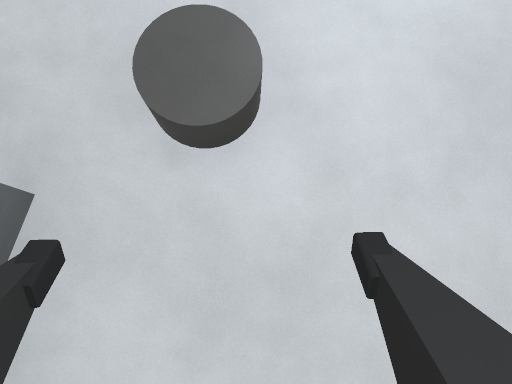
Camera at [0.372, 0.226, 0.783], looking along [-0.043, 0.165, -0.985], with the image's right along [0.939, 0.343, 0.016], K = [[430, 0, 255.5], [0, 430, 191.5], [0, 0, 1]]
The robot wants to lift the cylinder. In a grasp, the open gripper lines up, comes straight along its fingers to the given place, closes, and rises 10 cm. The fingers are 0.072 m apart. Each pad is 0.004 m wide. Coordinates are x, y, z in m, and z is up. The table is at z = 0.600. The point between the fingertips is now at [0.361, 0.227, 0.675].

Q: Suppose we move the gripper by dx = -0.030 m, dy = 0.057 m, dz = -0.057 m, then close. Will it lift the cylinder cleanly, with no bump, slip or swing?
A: Yes

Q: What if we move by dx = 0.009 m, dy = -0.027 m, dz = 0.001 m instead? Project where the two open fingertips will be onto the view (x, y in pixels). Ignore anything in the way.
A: [50, 373] and [354, 364]

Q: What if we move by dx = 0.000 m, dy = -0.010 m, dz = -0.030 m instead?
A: [90, 284] and [319, 278]

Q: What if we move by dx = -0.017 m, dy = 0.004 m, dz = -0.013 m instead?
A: [34, 216] and [290, 211]

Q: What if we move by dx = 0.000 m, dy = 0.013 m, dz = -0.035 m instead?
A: [124, 216] and [339, 211]

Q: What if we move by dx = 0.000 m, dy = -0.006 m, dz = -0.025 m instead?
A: [90, 271] and [326, 265]

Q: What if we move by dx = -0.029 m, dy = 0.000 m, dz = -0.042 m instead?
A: [37, 225] and [244, 220]
